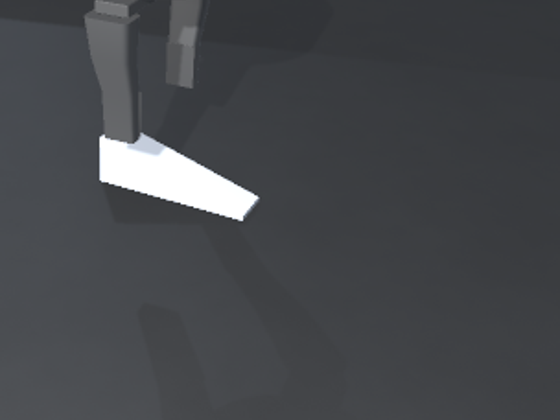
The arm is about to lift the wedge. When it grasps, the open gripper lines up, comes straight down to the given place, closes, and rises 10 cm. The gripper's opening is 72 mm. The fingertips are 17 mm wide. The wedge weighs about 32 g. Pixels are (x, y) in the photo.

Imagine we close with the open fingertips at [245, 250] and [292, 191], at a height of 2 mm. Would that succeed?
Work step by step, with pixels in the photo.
Way in: clear.
Between the pads: nothing. They close 6 mm to the side of it.
Answer: No
